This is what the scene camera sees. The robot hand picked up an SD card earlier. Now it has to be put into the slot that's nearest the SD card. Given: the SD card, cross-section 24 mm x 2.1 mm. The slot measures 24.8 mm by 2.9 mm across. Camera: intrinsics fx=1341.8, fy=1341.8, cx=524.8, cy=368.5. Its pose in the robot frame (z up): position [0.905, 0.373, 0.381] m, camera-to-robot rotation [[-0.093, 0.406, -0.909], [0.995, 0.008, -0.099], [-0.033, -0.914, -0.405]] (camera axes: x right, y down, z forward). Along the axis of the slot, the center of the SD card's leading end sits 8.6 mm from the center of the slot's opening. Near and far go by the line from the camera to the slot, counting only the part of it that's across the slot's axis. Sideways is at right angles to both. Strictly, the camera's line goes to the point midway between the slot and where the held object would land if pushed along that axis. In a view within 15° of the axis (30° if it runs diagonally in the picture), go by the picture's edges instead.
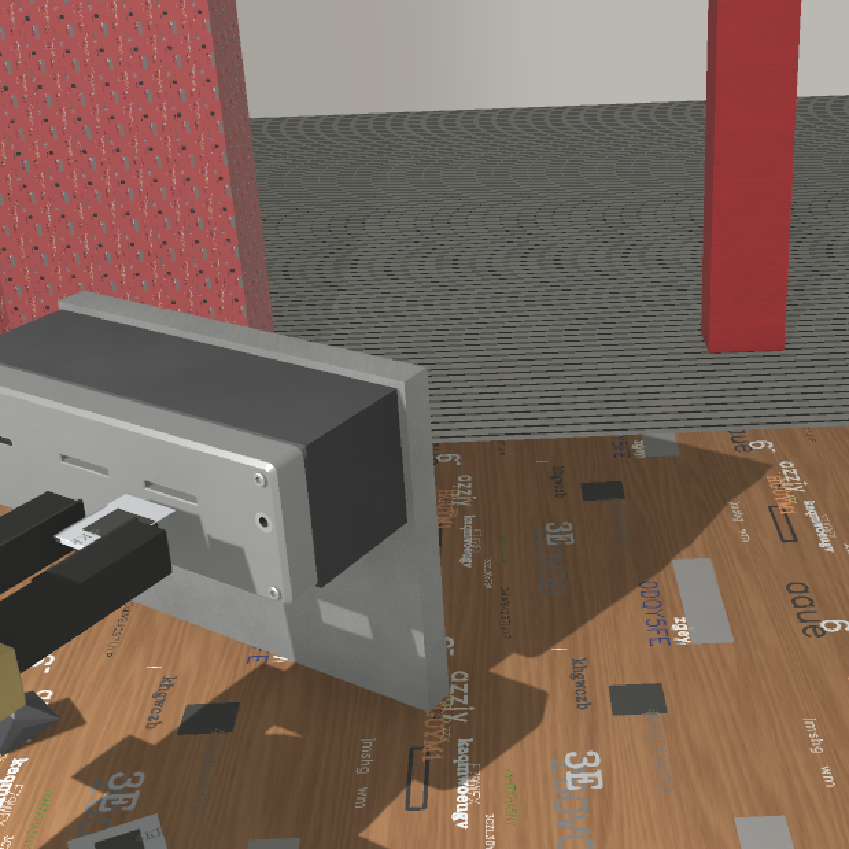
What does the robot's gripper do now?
It's lined up and straight, so guide it straight in.
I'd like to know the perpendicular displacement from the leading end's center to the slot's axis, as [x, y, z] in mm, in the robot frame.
[0.1, 0.1, 0.4]
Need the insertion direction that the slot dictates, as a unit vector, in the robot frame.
[-0.90, 0.44, 0.00]
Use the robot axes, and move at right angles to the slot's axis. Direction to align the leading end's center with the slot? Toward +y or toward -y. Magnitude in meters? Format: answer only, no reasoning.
0.000 m
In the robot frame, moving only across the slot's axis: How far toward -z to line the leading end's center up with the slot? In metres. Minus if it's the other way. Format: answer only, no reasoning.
0.000
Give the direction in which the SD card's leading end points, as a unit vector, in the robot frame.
[-0.90, 0.44, 0.00]
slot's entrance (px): (169, 492)
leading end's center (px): (151, 504)
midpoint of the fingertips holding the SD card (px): (112, 528)
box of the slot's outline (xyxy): [143, 480, 196, 504]
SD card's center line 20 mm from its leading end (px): (107, 530)
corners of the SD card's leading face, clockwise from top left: (126, 493), (176, 509), (177, 515), (127, 498)
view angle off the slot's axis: 54°
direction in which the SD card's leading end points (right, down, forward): [0.52, -0.36, 0.77]
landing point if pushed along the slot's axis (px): (169, 493)
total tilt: 0°
